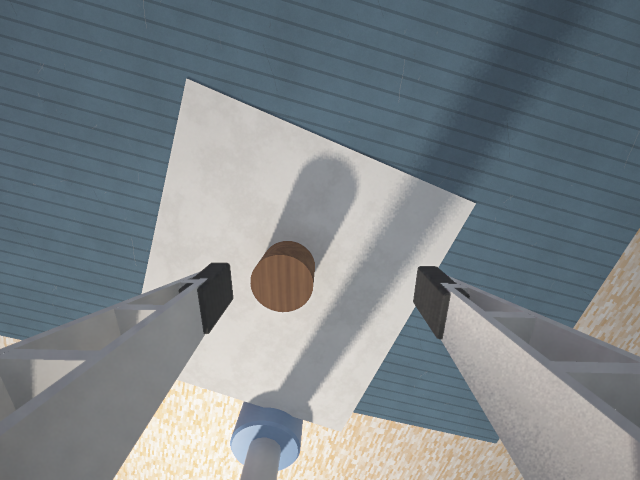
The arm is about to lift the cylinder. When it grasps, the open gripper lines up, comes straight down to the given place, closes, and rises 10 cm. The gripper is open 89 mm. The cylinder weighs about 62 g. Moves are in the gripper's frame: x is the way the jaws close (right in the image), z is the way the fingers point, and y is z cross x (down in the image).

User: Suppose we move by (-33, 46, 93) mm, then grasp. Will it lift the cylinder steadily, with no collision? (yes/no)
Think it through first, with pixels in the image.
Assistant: Open fingertips: (238, 280) and (336, 282)
Their height above the table: 35 mm
Way in: clear.
The fingers overlap it by 7 mm from their tips.
Width at the pads: 55 mm
Once gripped, the pads press on it head-on.
Weight: about 62 g
Center of mass: (285, 274), 1 mm horizontally from the middle of where it's gripped
The pads can hold that.
Answer: yes
